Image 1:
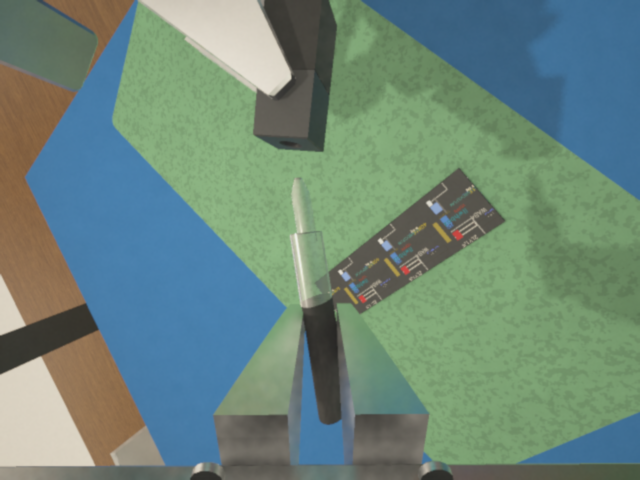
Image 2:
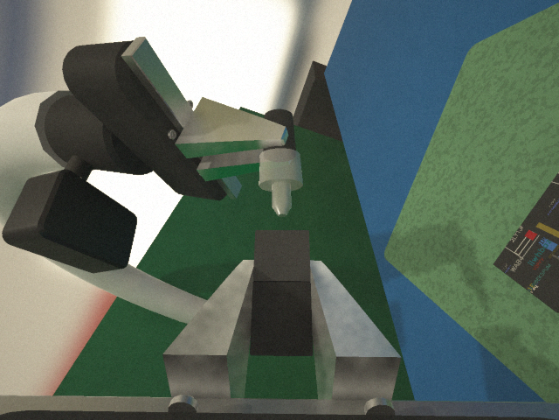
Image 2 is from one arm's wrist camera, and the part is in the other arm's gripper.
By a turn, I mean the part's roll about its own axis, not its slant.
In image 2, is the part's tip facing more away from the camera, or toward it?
toward
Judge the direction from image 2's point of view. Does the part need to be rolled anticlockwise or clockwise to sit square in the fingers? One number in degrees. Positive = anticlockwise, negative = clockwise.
+14
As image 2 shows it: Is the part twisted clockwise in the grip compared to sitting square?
yes
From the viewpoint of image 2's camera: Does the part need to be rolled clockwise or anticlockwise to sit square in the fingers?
anticlockwise
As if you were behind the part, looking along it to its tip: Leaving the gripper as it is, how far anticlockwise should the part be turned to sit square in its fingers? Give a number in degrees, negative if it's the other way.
-14
